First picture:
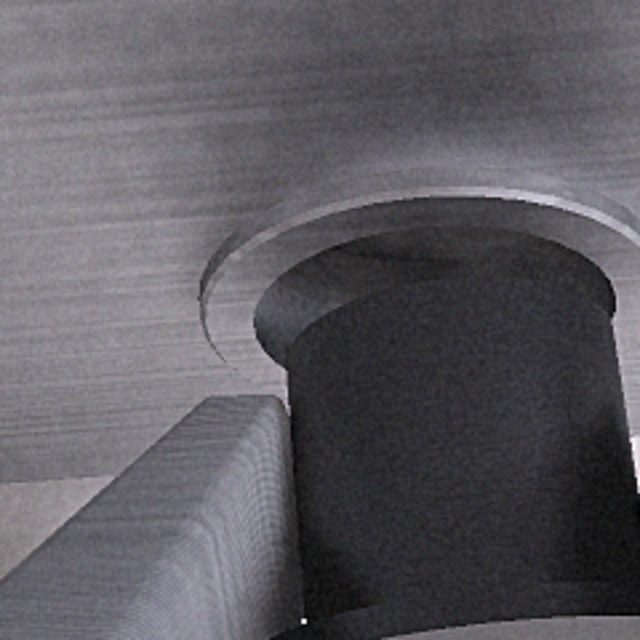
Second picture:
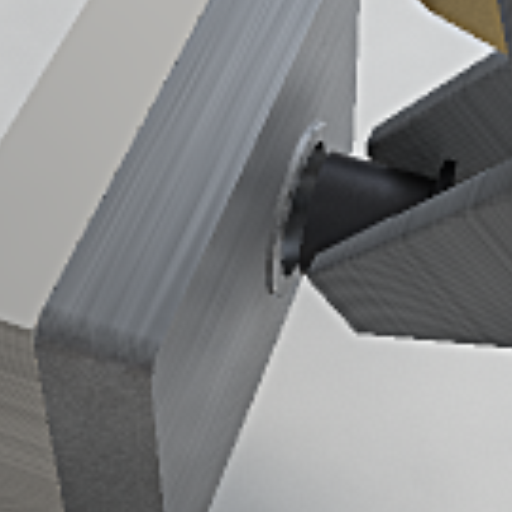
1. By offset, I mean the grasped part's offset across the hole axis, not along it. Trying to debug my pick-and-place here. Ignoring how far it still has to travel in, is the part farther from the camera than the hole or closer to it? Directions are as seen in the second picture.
Farther
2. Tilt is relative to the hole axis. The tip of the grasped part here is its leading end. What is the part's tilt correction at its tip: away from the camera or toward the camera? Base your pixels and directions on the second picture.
The tip needs 3° away from the camera.
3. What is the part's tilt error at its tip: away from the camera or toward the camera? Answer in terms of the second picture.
The tip is off by 3° toward the camera.
